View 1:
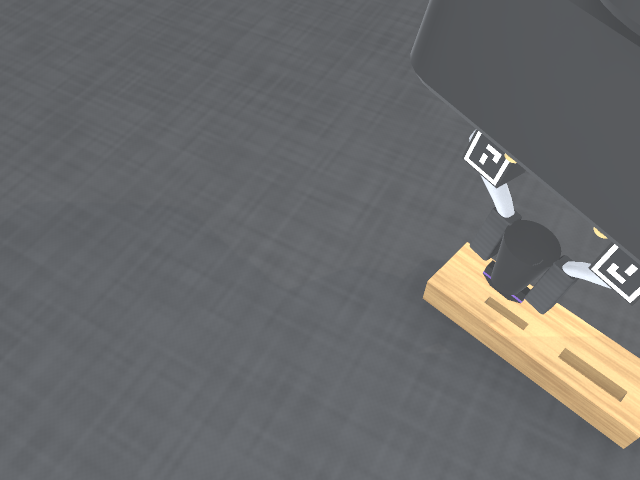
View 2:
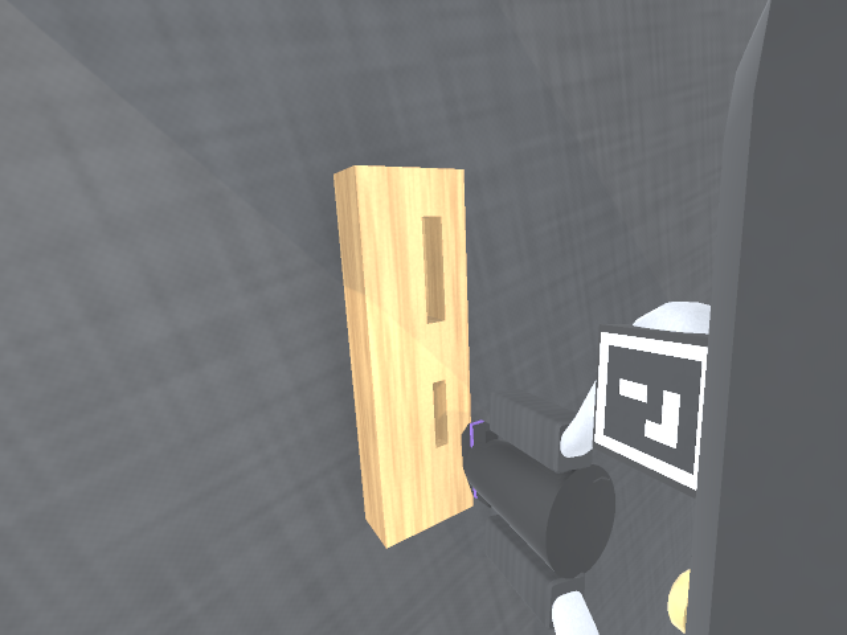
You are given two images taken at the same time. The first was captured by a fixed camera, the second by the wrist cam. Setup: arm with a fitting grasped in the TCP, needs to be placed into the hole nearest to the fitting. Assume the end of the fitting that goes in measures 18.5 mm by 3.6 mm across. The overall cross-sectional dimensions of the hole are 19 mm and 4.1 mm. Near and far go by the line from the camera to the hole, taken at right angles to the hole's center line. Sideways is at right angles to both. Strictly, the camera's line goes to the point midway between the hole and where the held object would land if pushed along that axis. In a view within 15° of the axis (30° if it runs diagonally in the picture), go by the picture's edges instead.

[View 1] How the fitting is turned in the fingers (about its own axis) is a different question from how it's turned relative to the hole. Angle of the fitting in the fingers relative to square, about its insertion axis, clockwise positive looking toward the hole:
-6°

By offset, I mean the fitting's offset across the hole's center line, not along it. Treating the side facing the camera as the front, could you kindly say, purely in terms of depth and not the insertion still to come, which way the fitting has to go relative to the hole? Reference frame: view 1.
Toward the front

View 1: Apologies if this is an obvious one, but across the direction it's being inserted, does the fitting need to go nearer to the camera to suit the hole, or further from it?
nearer

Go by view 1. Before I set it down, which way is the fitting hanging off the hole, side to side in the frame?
Left

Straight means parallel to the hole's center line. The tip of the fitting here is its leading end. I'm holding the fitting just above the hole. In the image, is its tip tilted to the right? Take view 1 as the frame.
No
